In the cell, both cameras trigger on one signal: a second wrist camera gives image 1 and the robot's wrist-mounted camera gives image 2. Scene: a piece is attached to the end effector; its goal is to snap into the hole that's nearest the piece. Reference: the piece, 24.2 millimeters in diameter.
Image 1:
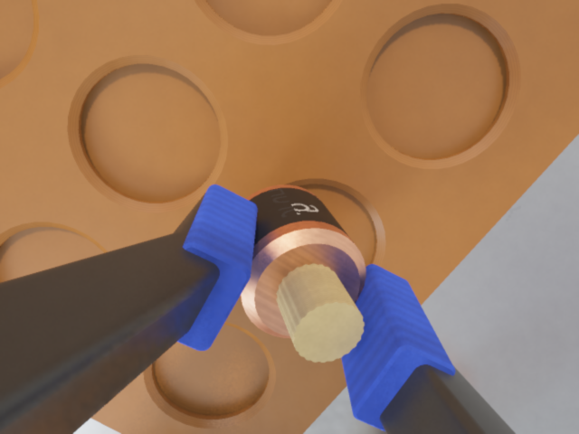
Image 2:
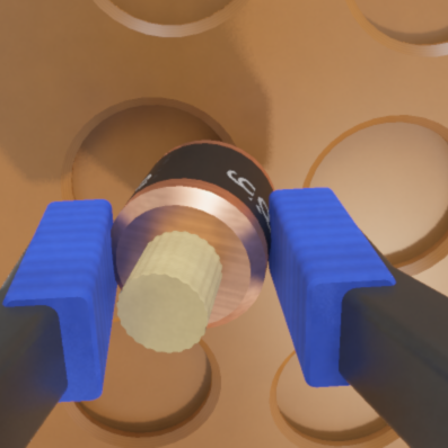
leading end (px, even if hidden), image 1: (277, 231)
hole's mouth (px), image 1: (313, 248)
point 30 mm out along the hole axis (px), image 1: (325, 314)
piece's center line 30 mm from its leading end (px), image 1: (316, 307)
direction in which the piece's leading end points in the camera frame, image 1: [-0.25, -0.42, 0.87]
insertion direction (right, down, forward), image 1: [-0.03, -0.34, 0.94]
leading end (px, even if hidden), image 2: (211, 199)
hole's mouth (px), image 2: (153, 187)
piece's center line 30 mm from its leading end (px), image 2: (174, 285)
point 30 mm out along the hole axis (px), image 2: (149, 262)
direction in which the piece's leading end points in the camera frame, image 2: [0.22, -0.37, 0.90]
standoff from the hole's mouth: 4.3 mm
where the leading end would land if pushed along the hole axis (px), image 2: (209, 190)
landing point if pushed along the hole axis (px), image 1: (277, 224)
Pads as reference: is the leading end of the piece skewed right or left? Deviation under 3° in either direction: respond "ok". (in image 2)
right
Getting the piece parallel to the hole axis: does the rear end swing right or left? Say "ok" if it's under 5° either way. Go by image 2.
right
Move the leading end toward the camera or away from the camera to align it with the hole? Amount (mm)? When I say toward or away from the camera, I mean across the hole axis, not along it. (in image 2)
toward, 1.5 mm
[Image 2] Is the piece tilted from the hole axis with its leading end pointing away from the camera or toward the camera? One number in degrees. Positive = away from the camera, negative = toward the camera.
-1
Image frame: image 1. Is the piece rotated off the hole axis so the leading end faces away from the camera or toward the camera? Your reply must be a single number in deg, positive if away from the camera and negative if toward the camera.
-7
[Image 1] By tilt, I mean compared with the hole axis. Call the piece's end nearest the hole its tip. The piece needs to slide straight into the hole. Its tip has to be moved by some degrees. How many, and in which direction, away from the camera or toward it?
7 degrees, away from the camera.
